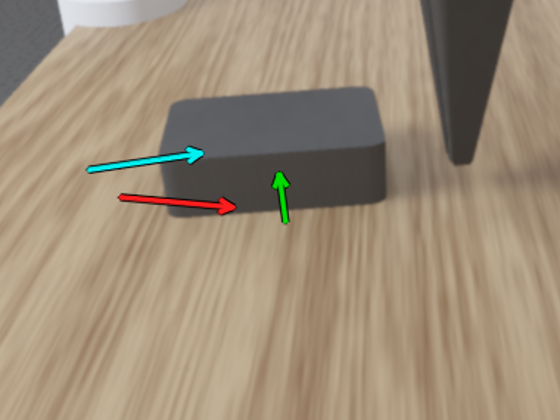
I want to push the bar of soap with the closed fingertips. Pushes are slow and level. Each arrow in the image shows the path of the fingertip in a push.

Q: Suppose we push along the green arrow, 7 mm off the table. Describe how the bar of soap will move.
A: It slides along with almost no turn.
